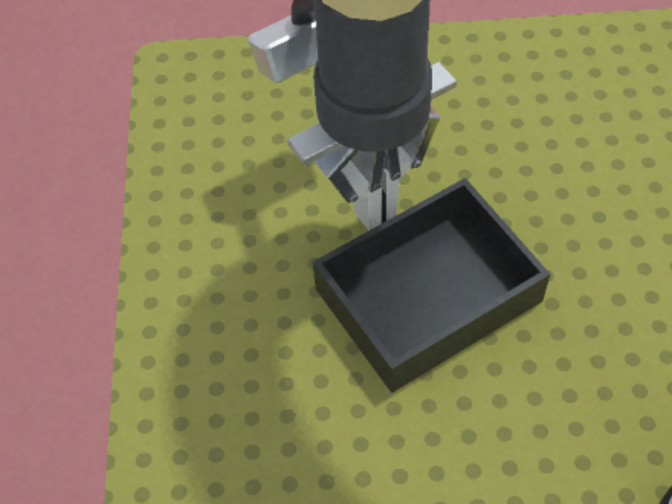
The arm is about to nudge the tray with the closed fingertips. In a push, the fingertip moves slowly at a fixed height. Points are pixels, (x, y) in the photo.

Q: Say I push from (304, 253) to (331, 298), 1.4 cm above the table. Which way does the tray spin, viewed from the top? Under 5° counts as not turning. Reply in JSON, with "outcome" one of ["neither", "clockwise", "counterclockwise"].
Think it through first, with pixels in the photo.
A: In the photo, it goes mostly down.
The center of mass is at (429, 285).
The push's line passes left of the center of mass.
Pushing down, left of the center of mass, turns it counterclockwise.
Answer: {"outcome": "counterclockwise"}
